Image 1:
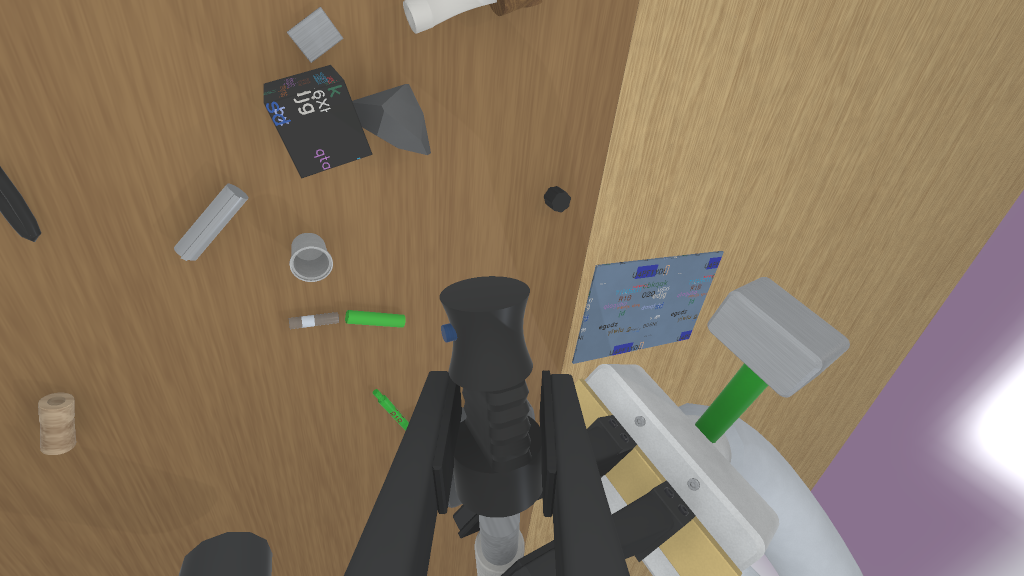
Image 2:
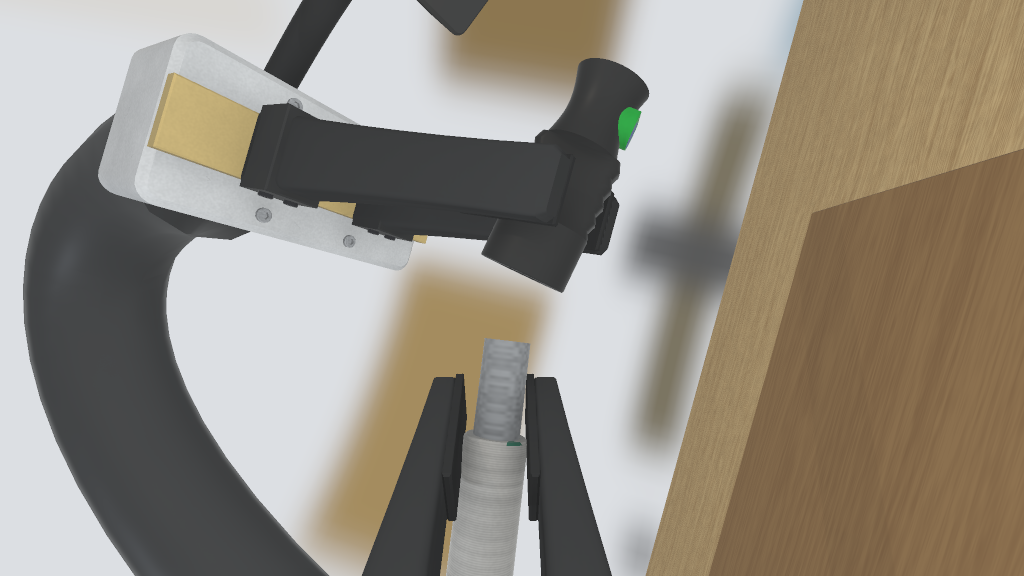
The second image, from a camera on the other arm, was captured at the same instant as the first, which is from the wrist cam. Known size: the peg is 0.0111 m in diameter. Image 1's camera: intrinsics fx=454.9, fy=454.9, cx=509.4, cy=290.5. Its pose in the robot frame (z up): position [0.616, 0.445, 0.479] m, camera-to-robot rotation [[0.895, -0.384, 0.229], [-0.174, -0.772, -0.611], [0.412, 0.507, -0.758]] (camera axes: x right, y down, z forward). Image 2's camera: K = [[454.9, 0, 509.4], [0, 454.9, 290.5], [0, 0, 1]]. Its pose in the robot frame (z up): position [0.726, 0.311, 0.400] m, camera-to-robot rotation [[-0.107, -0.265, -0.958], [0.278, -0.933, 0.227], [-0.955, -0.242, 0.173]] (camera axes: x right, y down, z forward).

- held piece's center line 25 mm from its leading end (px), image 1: x=493, y=396
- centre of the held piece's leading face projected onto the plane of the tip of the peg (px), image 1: x=500, y=508
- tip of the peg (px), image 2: x=507, y=340
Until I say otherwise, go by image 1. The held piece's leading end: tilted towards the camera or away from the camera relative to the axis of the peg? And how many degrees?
20° towards
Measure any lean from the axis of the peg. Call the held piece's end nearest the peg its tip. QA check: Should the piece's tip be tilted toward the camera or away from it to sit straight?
The tip should be tilted 20° away from the camera.
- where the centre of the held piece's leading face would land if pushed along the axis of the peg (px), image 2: x=513, y=341
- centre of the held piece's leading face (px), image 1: x=500, y=480
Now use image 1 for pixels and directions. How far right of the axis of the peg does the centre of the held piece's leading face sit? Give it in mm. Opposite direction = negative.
0.2
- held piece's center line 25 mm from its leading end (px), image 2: x=566, y=179
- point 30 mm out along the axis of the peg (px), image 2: x=522, y=219
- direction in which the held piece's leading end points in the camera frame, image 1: [0.05, 0.92, 0.39]
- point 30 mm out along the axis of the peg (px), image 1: x=499, y=461
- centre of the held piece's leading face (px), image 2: x=521, y=273
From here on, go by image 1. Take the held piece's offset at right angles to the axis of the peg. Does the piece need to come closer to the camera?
Yes.
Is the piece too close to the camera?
No.
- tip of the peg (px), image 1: x=499, y=515
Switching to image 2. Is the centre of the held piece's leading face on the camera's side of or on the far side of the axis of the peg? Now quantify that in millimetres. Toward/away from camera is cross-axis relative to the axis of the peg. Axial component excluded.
1.1 mm to the camera's side
